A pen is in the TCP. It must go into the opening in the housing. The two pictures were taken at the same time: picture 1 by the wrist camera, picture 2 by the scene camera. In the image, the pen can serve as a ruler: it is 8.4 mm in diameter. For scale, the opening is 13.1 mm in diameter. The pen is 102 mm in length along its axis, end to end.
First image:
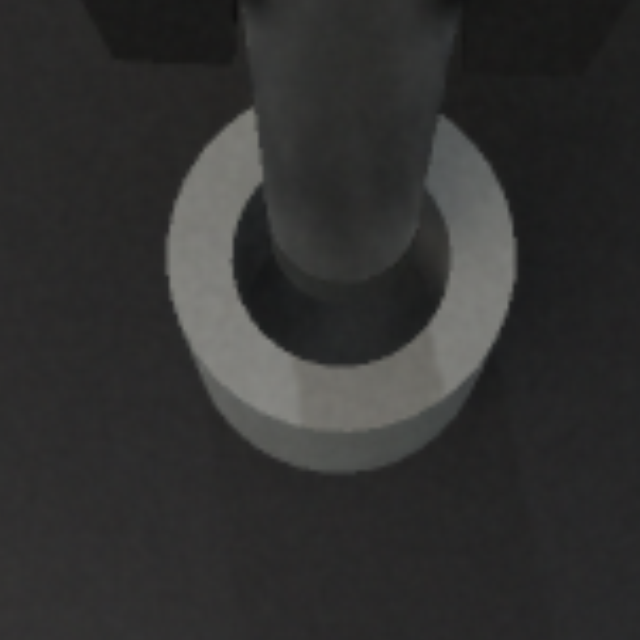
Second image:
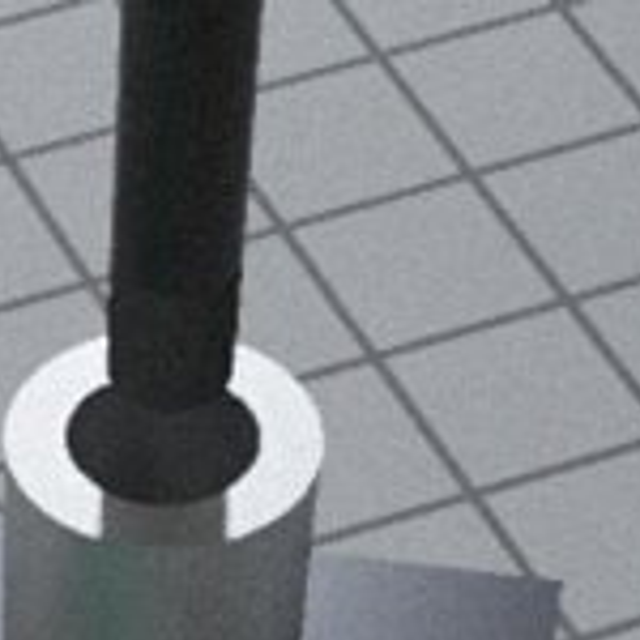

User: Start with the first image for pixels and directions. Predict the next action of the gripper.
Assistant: It's lined up and straight, so slide it straight in.
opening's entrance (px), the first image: [341, 257]
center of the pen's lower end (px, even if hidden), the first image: [342, 233]
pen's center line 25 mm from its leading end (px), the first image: [345, 160]
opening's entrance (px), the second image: [163, 437]
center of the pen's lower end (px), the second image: [169, 379]
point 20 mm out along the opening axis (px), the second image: [177, 189]
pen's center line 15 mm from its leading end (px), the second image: [180, 191]
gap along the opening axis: 4.2 mm
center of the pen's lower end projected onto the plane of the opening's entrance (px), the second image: [166, 429]
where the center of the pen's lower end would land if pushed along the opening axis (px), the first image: [342, 243]
